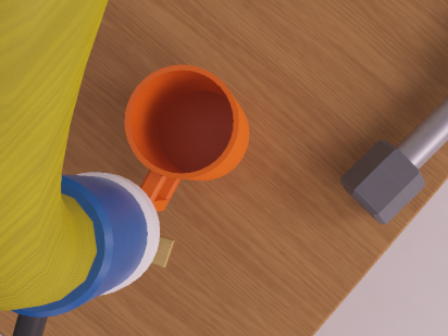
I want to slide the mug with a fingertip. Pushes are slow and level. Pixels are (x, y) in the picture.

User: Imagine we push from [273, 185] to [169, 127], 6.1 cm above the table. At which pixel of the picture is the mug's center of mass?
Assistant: [190, 136]

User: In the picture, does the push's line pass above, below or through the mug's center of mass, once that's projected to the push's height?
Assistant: Through it

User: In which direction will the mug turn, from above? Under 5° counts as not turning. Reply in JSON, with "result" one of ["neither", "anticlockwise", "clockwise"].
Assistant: {"result": "neither"}
